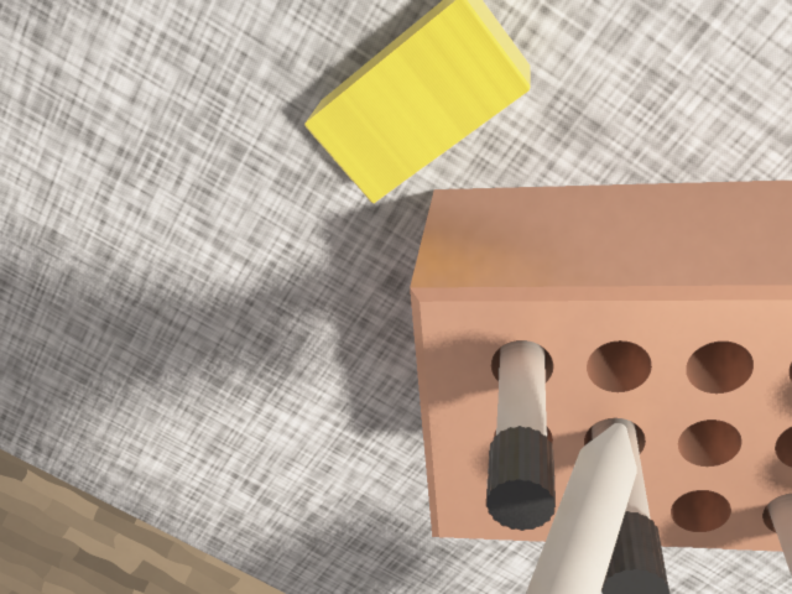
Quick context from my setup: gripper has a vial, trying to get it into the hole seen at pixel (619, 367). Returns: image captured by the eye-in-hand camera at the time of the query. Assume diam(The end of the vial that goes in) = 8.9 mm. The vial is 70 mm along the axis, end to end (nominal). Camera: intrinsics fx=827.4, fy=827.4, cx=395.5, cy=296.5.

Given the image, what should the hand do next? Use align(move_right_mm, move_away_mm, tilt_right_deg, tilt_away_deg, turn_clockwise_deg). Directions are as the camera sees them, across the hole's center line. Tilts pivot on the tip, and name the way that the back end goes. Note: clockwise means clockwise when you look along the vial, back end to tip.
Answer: align(1.5, 10.0, 19, -3, 0)
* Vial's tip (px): (619, 428)
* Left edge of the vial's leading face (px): (612, 427)
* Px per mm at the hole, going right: 5.3
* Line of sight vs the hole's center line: 35°

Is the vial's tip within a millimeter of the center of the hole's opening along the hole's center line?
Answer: No
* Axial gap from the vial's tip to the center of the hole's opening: 30.7 mm
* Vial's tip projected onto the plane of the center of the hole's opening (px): (604, 325)
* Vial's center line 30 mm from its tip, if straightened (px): (641, 577)
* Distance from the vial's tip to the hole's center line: 10.1 mm
